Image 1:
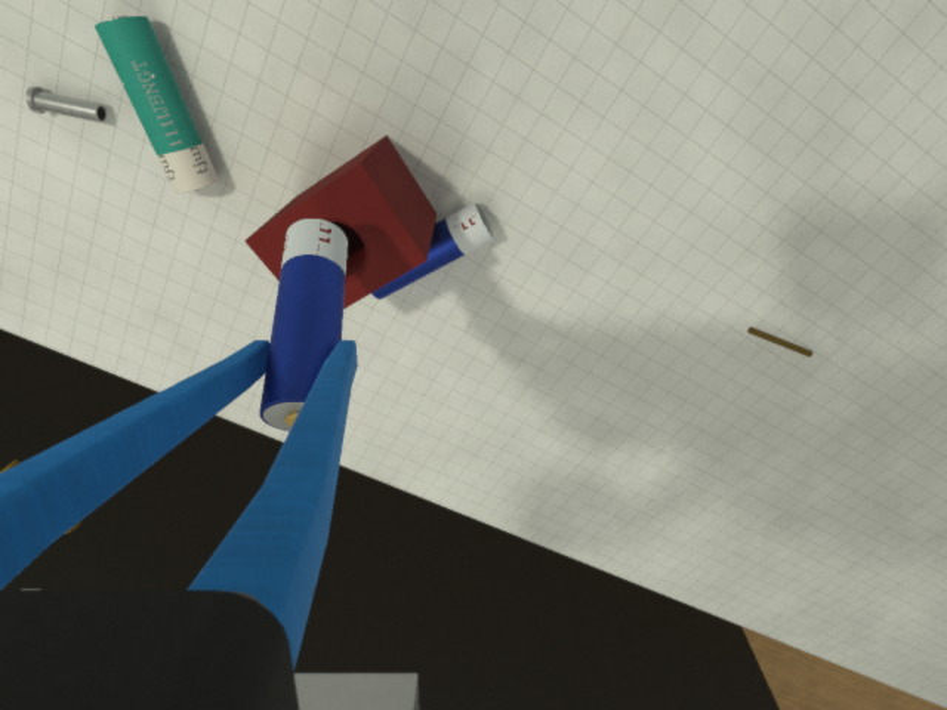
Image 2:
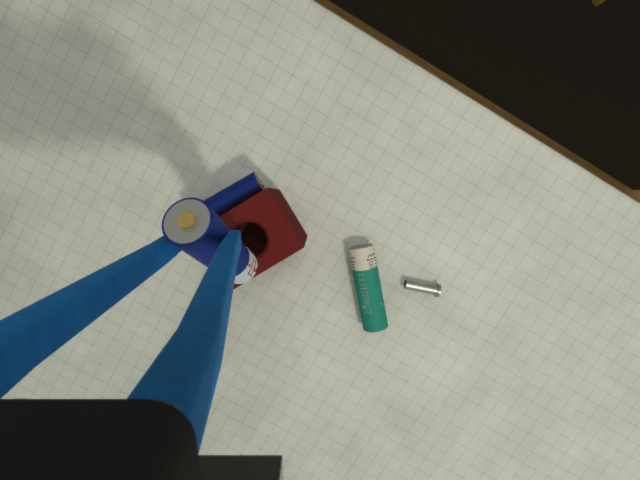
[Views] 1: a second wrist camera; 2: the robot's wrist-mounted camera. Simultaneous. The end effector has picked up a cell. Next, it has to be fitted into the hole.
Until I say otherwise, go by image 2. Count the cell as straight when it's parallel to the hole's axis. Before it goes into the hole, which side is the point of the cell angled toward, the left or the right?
It's angled toward the right.
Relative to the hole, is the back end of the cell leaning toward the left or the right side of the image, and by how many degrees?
Toward the left side, 4.9 degrees
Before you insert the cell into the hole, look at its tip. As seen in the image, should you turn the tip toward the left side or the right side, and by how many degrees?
The left side, 4.9 degrees
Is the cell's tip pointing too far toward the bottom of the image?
Yes
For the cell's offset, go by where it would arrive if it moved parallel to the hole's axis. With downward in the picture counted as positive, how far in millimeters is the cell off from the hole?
+12.5 mm
